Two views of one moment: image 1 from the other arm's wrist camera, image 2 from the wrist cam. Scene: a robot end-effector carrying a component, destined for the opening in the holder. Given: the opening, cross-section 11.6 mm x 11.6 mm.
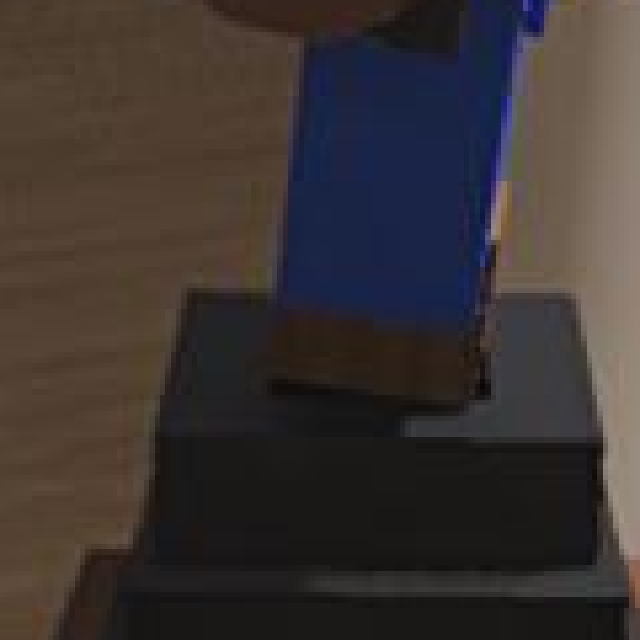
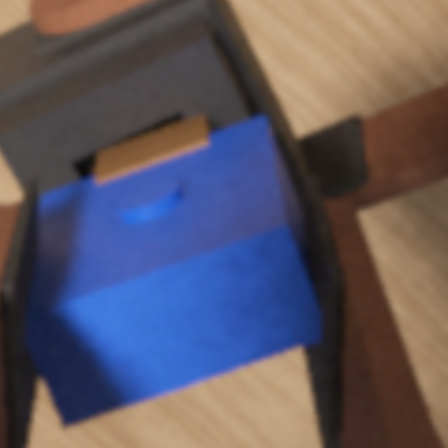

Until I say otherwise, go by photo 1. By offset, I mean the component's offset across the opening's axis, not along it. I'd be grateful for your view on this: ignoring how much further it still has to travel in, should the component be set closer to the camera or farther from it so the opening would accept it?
farther

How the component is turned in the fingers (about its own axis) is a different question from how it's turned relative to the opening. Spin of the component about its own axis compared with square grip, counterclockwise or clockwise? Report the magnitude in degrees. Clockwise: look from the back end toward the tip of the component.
Counterclockwise, 20.0 degrees

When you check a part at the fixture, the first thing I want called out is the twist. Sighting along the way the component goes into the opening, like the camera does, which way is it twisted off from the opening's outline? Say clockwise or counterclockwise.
clockwise

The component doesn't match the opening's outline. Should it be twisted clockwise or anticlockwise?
anticlockwise

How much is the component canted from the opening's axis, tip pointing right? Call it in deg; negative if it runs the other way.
-6.4

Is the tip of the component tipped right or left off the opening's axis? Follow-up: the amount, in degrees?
Left, 6.4 degrees
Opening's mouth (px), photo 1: x=379, y=359
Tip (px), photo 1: x=379, y=358
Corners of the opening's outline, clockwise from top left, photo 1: x=276, y=321, x=484, y=324, x=491, y=399, x=267, y=396
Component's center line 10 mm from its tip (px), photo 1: x=404, y=176
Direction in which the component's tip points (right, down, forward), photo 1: [-0.13, 0.89, 0.43]
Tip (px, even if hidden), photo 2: x=171, y=181
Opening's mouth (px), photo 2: x=152, y=187
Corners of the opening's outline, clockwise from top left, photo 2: x=70, y=163, x=180, y=111, x=233, y=211, x=125, y=260
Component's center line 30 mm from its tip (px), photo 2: x=172, y=299
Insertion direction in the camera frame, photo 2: [-0.06, -0.41, 0.91]
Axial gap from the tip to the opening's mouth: 0.7 mm
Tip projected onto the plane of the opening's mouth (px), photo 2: x=171, y=178
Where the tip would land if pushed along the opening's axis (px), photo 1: x=379, y=372

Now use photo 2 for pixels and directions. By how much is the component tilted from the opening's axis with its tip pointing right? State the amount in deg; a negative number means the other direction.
2.0

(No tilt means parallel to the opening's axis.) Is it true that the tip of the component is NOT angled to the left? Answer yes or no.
yes
